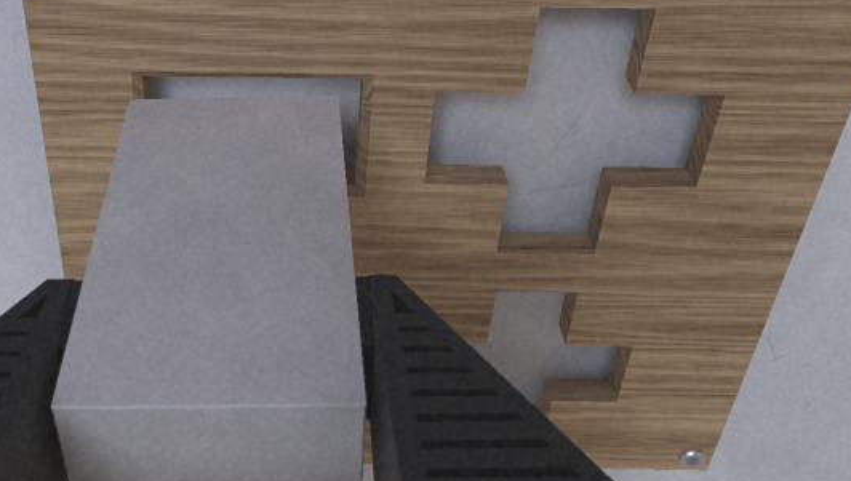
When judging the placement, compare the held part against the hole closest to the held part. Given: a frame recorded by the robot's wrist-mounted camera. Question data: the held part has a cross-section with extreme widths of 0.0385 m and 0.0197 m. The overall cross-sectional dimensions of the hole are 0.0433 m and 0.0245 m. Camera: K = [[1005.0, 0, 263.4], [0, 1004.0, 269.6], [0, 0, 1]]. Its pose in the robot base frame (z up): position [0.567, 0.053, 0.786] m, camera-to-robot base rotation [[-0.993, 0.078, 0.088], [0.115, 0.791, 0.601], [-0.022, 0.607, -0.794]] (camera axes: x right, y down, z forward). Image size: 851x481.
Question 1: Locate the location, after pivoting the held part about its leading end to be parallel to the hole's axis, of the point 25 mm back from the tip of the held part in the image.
(229, 217)
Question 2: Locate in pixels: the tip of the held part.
(236, 143)
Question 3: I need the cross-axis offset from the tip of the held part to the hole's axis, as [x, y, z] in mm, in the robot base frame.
[-2.2, 5.1, 0.0]
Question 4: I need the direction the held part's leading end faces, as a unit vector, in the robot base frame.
[0.01, 0.00, -1.00]
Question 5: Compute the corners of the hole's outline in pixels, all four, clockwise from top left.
(141, 80), (363, 83), (356, 189), (149, 186)
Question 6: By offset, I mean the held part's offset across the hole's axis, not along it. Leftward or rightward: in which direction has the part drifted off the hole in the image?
Leftward
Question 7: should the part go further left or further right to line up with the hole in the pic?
further right
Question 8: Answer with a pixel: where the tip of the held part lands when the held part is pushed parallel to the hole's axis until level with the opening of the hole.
(238, 115)
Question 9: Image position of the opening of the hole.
(252, 136)
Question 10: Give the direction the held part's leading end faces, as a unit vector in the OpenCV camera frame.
[0.02, -0.61, 0.79]
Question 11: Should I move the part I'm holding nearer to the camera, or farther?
I should move it farther.
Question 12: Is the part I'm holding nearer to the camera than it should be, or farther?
It's nearer than it should be.
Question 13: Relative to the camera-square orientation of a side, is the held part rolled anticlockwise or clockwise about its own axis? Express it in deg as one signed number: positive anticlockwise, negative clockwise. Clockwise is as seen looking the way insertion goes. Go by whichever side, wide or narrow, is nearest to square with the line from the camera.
6
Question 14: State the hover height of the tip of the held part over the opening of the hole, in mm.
10.9
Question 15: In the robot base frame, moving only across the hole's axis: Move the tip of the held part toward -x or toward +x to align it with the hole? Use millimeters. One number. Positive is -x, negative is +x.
2.2
